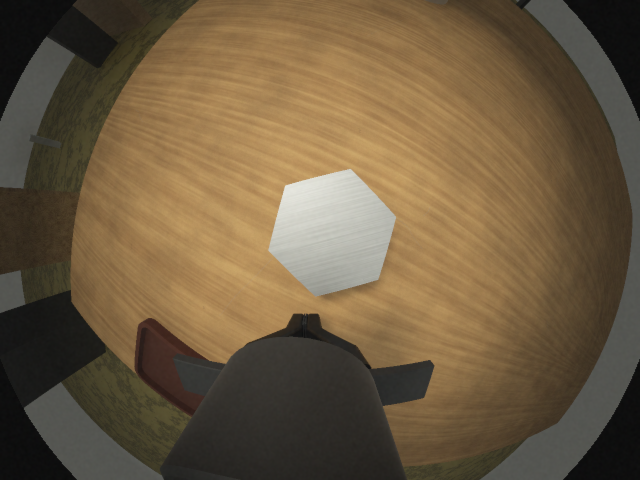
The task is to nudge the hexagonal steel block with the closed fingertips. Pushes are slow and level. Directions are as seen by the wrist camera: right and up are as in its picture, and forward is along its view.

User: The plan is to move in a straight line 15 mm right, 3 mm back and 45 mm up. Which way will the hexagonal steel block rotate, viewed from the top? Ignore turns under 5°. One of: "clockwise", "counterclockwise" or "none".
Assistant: none

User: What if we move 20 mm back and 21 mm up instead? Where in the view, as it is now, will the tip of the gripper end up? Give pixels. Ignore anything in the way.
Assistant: (303, 308)

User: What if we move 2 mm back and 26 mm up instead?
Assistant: (305, 292)

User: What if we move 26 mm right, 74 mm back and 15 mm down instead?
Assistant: (356, 415)
